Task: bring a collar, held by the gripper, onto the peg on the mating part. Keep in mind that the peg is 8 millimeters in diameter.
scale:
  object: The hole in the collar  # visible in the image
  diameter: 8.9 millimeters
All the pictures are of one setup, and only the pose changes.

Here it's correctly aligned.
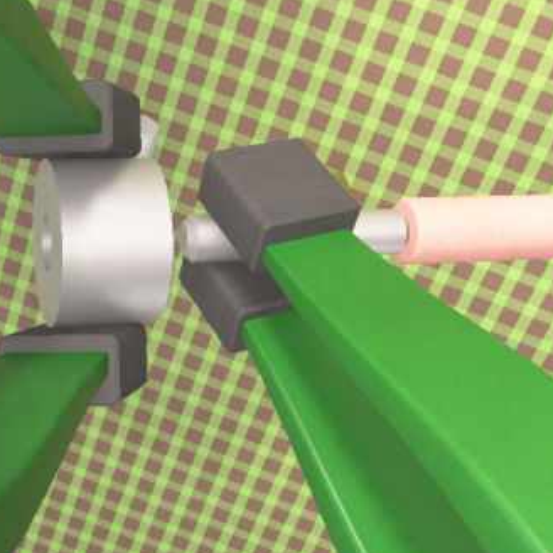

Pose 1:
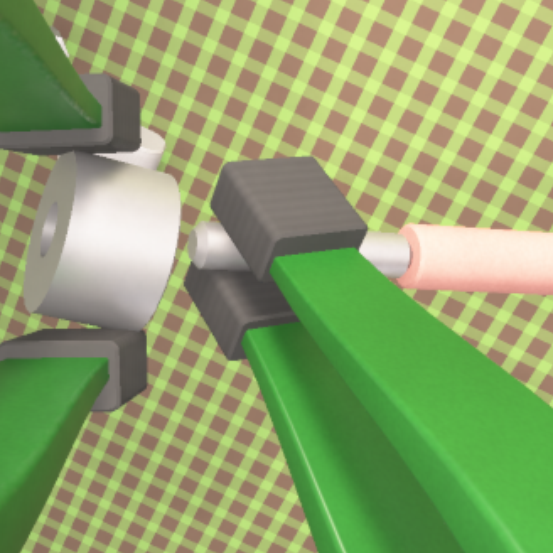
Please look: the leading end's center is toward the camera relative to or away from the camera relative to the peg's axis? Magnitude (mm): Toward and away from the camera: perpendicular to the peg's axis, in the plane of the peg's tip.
toward, 3 mm

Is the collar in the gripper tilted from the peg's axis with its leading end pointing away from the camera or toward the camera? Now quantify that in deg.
away, 1°

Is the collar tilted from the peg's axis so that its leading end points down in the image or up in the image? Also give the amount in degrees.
down, 10°

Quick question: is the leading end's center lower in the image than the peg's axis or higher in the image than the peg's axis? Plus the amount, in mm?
lower, 2 mm

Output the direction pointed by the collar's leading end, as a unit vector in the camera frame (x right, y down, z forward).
[0.91, 0.23, 0.35]

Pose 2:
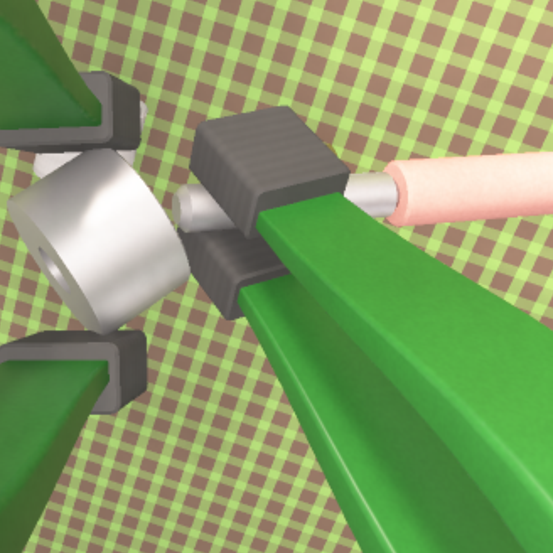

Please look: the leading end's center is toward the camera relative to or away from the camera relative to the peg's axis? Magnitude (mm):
toward, 2 mm

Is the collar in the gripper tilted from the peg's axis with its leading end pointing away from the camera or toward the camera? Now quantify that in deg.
0°

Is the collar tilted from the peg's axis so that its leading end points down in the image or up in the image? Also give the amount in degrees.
up, 29°

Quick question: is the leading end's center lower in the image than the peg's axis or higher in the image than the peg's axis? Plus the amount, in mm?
0 mm

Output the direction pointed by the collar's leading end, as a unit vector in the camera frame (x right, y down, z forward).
[0.79, -0.54, 0.28]

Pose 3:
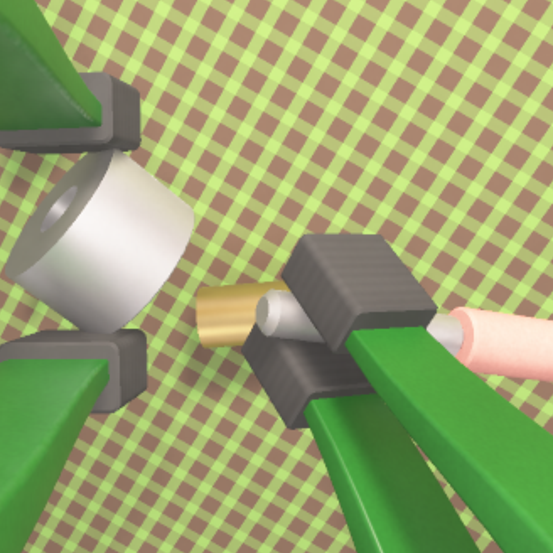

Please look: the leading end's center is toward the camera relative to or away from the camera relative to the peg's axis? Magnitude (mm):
0 mm

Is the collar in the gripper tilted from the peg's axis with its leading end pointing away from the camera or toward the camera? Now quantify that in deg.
away, 1°

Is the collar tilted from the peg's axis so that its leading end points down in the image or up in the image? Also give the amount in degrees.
down, 27°

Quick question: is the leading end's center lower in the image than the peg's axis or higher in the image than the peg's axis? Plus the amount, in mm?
higher, 4 mm

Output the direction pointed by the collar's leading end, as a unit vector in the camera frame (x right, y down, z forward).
[0.73, 0.59, 0.34]

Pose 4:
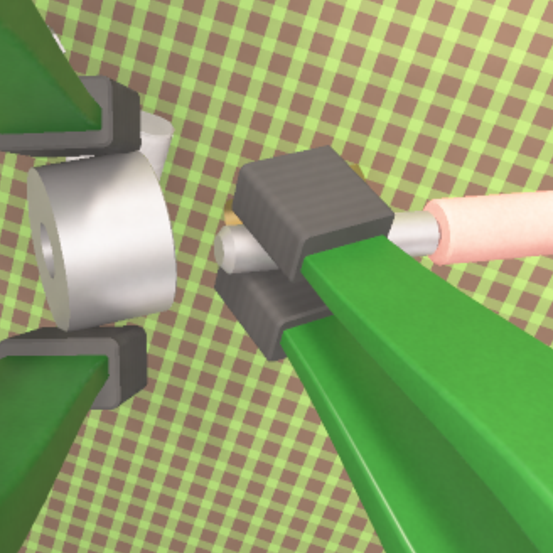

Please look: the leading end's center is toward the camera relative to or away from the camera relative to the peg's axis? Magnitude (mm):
0 mm

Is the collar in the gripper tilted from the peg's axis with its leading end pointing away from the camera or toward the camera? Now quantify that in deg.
toward, 1°

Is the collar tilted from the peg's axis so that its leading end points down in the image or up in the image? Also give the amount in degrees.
up, 7°

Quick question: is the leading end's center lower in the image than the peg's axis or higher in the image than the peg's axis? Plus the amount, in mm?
higher, 4 mm

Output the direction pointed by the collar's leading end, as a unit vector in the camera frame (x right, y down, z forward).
[0.93, -0.19, 0.31]

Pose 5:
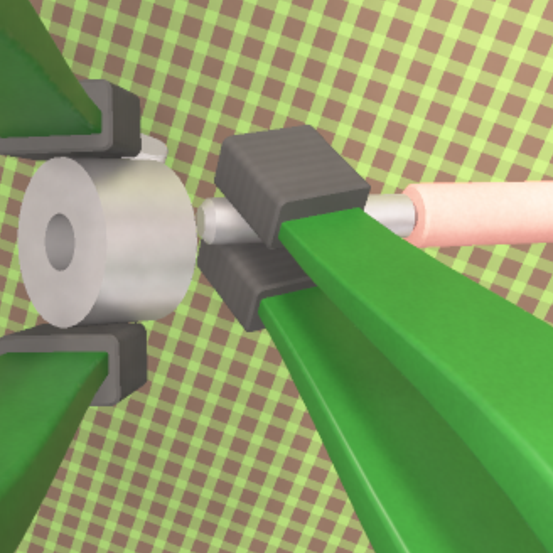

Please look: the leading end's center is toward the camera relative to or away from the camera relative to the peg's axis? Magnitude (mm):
toward, 3 mm

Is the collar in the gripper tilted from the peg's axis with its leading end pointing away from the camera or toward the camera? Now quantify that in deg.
away, 20°

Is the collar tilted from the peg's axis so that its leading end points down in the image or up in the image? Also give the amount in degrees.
0°

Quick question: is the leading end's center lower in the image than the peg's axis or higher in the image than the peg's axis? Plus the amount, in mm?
lower, 3 mm

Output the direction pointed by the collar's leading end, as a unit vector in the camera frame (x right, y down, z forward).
[0.77, -0.01, 0.63]

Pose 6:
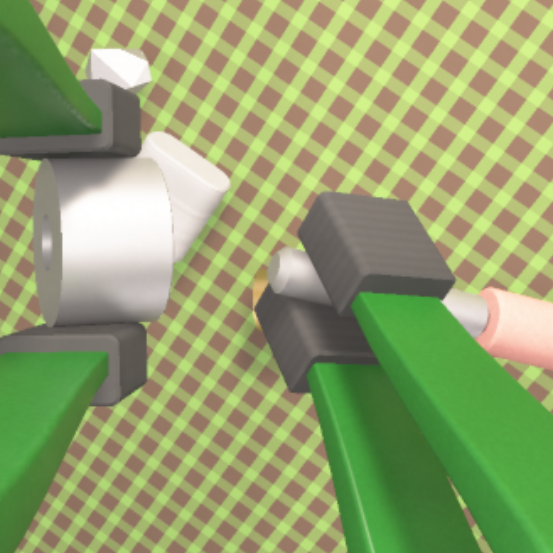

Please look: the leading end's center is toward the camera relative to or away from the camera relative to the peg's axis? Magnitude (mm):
away, 3 mm

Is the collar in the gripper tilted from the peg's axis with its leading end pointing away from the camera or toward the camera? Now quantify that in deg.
away, 1°

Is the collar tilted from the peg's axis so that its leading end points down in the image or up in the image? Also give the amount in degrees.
up, 15°

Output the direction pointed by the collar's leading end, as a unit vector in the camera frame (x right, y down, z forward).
[0.95, -0.03, 0.32]

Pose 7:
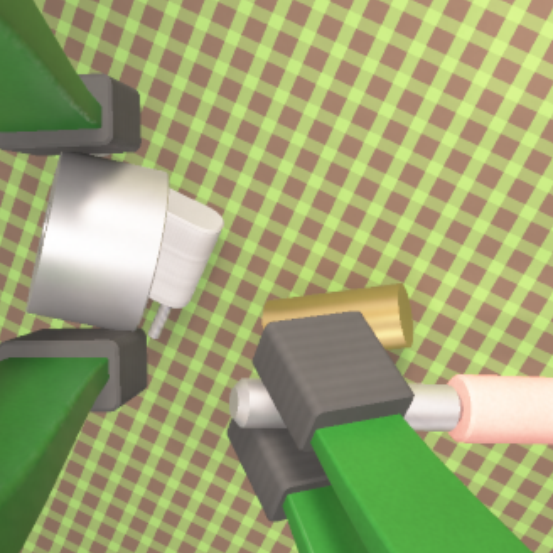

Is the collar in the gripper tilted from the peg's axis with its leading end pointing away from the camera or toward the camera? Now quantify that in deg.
toward, 4°

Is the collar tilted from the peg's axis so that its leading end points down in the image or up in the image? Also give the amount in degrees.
down, 9°

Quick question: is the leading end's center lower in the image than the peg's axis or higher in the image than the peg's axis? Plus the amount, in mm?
higher, 23 mm

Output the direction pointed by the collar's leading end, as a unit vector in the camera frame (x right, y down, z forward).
[0.96, 0.21, 0.18]
